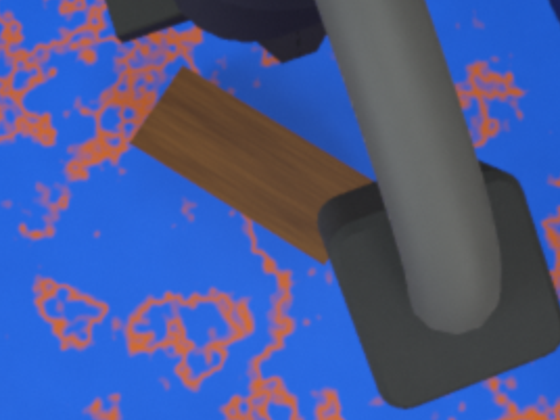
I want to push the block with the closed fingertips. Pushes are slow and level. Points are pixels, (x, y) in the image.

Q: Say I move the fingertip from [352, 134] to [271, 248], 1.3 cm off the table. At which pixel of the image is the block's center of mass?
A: [253, 166]

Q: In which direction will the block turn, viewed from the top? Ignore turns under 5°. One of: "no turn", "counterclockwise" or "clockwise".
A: clockwise
